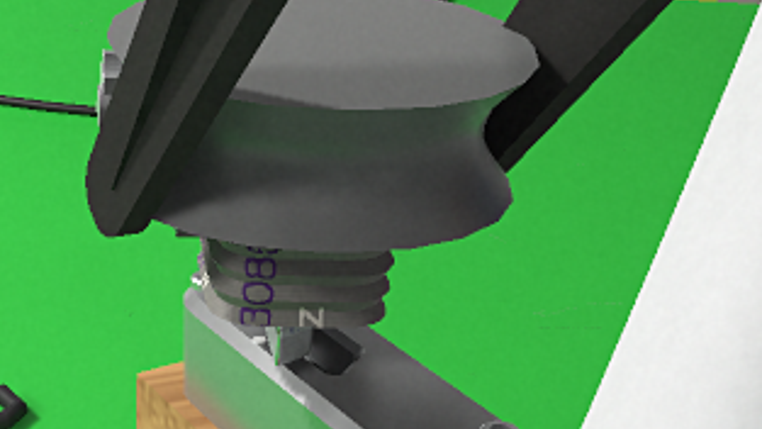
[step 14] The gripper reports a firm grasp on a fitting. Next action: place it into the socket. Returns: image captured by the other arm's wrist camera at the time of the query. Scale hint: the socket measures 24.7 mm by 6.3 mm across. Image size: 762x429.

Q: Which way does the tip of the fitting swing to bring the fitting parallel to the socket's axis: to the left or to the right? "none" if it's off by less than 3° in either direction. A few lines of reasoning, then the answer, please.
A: Tip at (283, 328)
30 mm back along its center line: (308, 114)
If it were straight, that would be at (290, 115)
The difference has a component of 17.9 px to the right
At about 8.04 px/mm, that's 17.9 / 8.04 = 2.2 mm
Its rear end leans asin(2.2 / 30) = 4° that way, so its tip points to the left
Final answer: Right
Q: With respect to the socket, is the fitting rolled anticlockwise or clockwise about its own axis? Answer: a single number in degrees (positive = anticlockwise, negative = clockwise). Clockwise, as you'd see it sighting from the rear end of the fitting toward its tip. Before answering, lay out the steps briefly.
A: Across its tip, its midline runs from (264, 327) to (302, 328)
Matched to the socket, that would run from (267, 331) to (299, 325)
So it's rolled about 23° clockwise
Final answer: -23
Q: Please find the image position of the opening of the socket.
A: (303, 330)
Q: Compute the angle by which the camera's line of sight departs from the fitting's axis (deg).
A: 64°
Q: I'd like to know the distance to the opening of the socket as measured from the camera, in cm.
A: 23.3 cm
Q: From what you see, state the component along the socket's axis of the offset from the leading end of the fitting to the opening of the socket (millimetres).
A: 1.4 mm
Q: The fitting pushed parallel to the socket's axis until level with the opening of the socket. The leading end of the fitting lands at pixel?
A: (283, 337)
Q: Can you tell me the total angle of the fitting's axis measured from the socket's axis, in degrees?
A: 4°
